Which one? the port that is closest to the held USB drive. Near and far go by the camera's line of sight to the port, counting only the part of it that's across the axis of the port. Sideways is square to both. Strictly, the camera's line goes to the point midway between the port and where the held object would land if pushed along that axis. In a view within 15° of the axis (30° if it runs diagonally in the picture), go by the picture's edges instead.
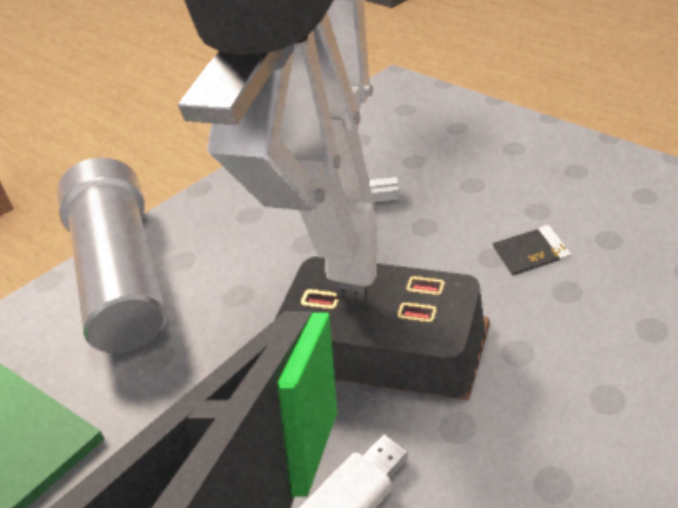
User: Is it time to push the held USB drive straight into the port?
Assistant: Not yet. Swing the held USB drive's tail end 13° left and 8° toward the camera, pivoting on its tip. Move the held USB drive 0.011 m left and 0.007 m away from the camera. Then guide it straight in.
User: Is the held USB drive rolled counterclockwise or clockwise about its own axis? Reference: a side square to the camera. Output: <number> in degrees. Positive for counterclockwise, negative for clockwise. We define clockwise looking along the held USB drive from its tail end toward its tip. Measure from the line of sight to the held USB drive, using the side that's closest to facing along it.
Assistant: -19
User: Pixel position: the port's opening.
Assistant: [320, 298]
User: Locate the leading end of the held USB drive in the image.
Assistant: [351, 298]
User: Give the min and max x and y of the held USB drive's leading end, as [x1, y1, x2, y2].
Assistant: [335, 292, 367, 305]
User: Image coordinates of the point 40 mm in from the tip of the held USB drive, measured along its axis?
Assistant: [351, 218]
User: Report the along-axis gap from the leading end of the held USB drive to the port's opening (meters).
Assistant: 0.002 m
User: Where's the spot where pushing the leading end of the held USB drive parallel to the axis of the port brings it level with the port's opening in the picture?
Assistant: [352, 301]
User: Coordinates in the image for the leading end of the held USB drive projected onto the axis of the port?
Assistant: [319, 295]
